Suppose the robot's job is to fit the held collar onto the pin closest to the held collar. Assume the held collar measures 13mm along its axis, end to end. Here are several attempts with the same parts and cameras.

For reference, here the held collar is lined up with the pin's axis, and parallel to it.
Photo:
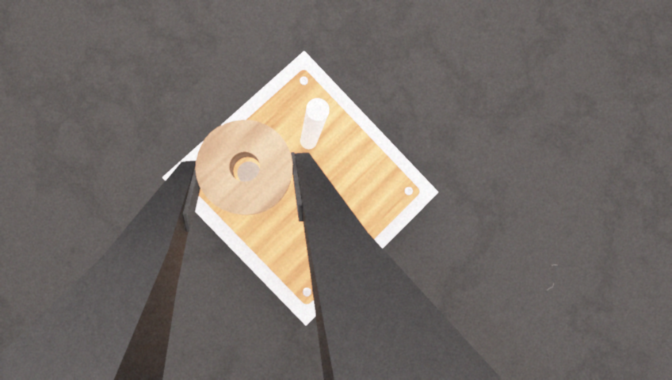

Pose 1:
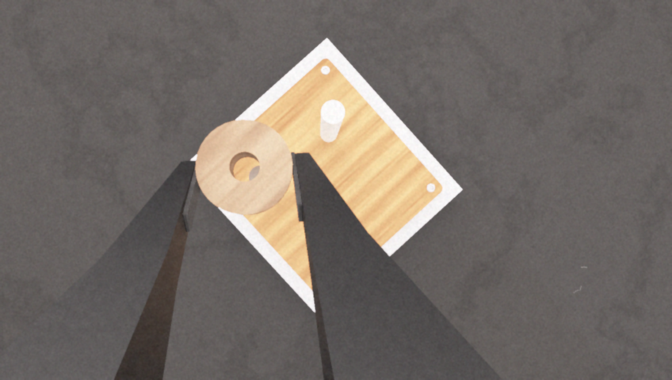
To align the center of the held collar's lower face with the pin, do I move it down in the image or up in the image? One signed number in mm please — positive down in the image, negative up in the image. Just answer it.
2

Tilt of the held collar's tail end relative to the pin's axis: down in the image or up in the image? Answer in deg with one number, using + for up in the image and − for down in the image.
5

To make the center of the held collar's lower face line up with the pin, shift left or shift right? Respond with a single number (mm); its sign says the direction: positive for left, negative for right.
-4

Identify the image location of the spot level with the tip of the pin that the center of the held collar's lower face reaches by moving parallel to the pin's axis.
[248, 171]

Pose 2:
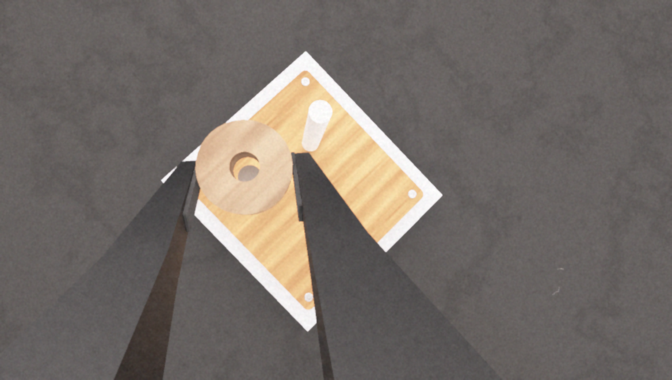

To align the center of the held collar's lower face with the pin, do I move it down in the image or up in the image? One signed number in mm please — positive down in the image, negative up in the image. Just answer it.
2

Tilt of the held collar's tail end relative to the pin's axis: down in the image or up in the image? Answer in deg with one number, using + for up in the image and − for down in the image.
0

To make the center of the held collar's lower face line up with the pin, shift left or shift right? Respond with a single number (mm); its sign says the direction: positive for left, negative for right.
-1

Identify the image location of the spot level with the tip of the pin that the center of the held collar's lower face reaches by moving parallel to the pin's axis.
[248, 171]

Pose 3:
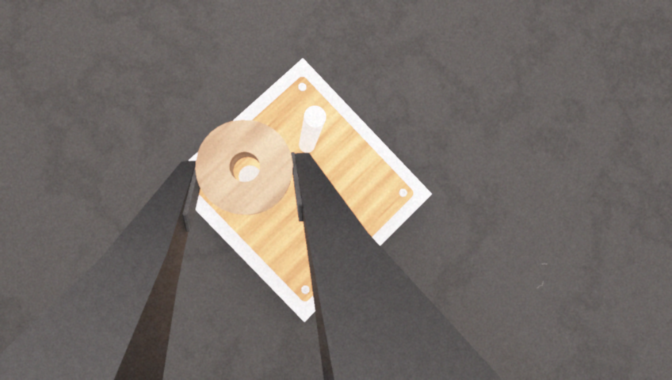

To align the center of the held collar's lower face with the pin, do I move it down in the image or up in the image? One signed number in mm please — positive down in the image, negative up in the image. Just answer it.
0

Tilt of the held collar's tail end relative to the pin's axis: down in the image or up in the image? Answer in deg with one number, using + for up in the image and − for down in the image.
0

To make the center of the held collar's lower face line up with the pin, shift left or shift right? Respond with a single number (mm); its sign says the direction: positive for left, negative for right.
0

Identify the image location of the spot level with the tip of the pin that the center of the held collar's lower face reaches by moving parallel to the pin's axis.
[251, 175]

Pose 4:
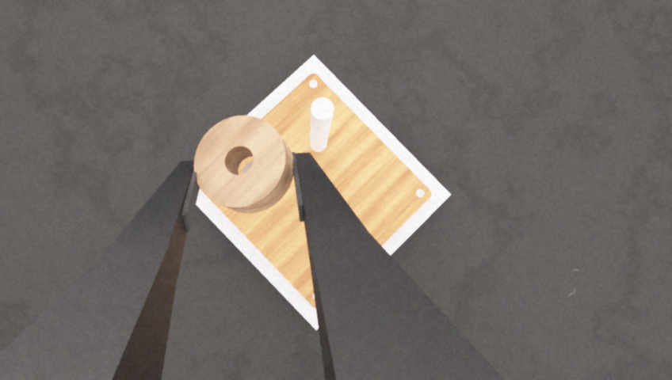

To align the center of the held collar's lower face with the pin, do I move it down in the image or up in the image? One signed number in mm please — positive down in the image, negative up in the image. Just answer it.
0

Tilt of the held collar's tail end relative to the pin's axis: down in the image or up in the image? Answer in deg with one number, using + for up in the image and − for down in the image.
6

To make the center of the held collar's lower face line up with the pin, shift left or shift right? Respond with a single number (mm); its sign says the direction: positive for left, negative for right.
0

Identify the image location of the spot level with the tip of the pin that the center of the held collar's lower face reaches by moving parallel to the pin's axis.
[253, 172]

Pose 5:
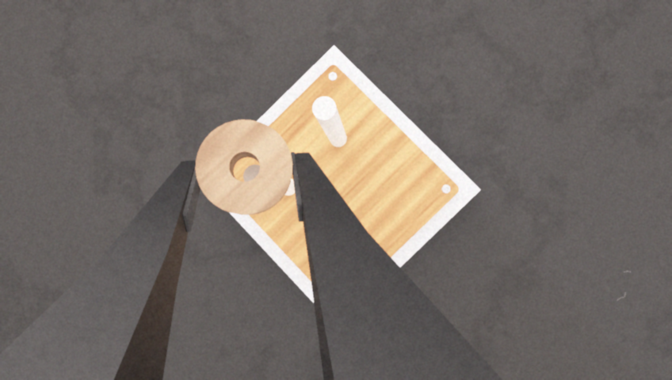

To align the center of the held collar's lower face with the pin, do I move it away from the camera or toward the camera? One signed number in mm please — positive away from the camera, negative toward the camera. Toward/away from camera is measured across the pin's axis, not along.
-2

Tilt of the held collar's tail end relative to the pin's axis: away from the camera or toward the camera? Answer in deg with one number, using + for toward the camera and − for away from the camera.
11

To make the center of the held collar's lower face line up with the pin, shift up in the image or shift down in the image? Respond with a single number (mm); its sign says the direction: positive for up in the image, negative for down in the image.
-1

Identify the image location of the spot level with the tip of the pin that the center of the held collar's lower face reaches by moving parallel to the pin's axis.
[250, 172]

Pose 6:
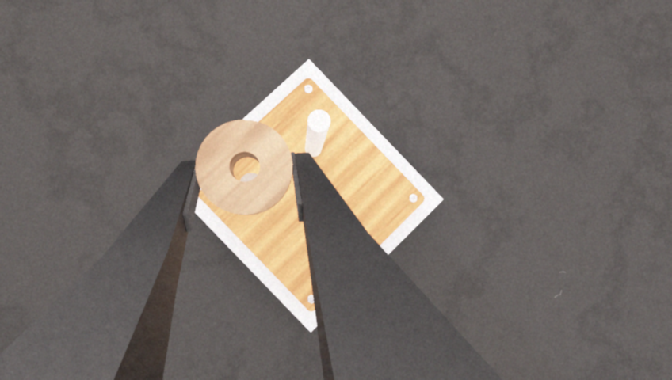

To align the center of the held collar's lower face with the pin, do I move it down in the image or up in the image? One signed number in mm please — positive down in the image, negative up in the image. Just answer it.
4

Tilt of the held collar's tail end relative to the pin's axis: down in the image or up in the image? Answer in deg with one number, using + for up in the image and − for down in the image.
0

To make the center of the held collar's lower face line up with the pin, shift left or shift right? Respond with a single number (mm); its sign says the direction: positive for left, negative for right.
0

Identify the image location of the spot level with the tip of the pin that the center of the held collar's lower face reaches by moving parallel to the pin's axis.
[250, 173]

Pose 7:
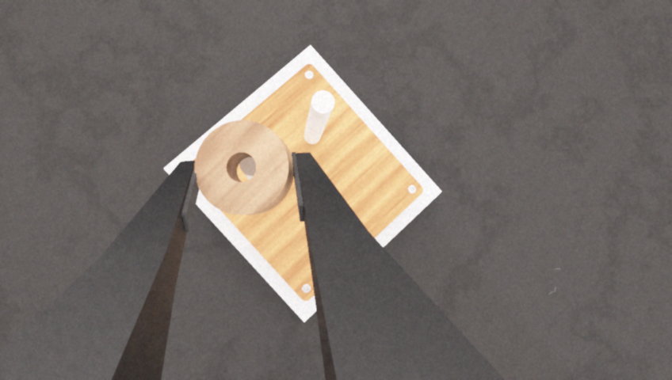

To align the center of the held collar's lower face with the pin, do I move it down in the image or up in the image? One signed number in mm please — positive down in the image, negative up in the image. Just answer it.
-3

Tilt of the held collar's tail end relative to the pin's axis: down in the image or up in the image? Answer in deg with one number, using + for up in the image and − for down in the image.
-1

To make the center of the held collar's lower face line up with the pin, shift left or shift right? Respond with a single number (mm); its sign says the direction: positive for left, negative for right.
0

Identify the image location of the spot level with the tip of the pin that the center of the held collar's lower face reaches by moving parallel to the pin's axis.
[251, 171]
